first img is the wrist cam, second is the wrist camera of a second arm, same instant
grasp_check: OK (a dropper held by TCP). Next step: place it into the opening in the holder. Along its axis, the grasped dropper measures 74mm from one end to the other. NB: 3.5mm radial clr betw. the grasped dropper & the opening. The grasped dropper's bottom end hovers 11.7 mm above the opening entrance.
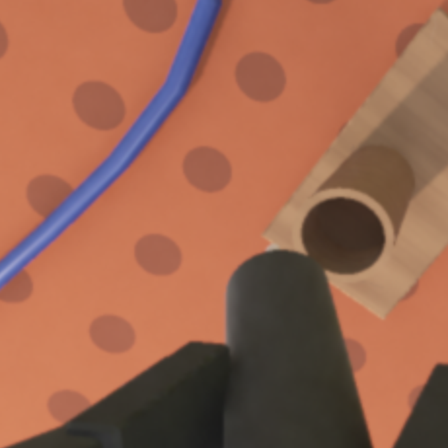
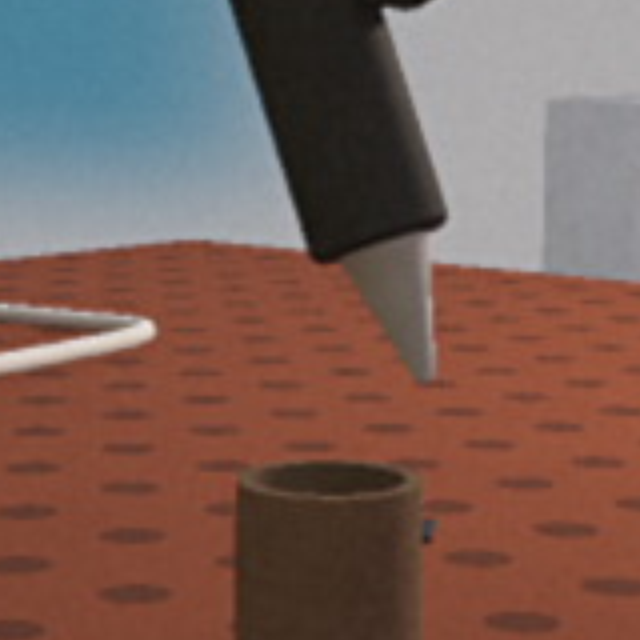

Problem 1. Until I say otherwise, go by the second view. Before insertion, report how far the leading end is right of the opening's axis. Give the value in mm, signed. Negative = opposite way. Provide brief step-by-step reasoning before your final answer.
Leading end at (425, 381), opening at (329, 478)
Gap along the axis ≈ 11.7 mm
Pushed straight in, it lands at (424, 484)
Its miss has a component of 95.1 px right
Scale that way ≈ 8.85 px/mm
Offset = 95.1 / 8.85 = 10.7 mm
Final answer: +10.7
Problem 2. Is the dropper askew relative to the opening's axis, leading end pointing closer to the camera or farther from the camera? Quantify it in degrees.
9 degrees closer
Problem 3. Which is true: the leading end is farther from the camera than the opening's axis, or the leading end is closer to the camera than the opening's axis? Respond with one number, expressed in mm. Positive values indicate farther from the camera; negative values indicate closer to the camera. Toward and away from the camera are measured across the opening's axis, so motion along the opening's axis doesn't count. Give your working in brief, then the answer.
The second view: leading end at (425, 381), opening at (329, 478)
The first view: leading end at (273, 248), opening at (343, 236)
Let g be the gap along the axis, d the offset away from the second view's camera, and s the offset to the right in the second view
s ≈ 10.7 mm
In the second view it looks 10.9 mm out along the axis: 0.98 g + 0.21 d = 10.9
In the first view it looks 8.6 mm out along the axis: 0.38 g + 0.75 d + 0.55 s = 8.6
Solving: g = 11.6 mm, d = -2.3 mm
Final answer: -2.3
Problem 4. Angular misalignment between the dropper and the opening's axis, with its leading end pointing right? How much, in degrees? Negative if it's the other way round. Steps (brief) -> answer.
Leading end at (425, 381)
30 mm back along its center line: (344, 127)
If it were straight, that would be at (429, 113)
The difference has a component of 84.5 px left
At about 8.94 px/mm, that's 84.5 / 8.94 = 9.5 mm
Its rear end leans asin(9.5 / 30) = 18° that way, so its leading end points right
Final answer: +18
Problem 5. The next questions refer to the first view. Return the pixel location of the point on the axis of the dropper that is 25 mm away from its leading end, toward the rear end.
(282, 318)
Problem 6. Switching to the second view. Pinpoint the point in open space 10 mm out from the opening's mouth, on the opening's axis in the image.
(330, 391)
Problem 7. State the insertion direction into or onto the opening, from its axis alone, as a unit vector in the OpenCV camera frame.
[-0.01, 1.00, 0.08]
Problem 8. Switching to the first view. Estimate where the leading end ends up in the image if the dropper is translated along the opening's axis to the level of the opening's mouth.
(290, 229)
